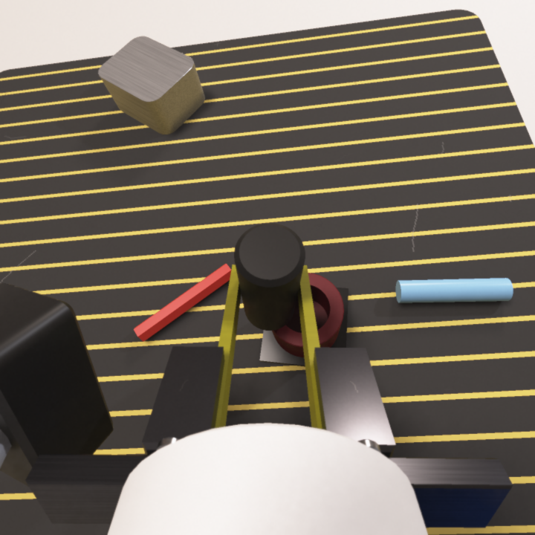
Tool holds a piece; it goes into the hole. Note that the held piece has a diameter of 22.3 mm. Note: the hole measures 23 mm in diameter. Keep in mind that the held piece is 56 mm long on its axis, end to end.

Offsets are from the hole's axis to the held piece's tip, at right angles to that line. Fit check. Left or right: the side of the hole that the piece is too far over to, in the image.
Left
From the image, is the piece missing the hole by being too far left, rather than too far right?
Yes
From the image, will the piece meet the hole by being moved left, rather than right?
No
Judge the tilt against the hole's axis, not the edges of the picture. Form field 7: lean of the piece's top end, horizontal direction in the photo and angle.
Right, 6°
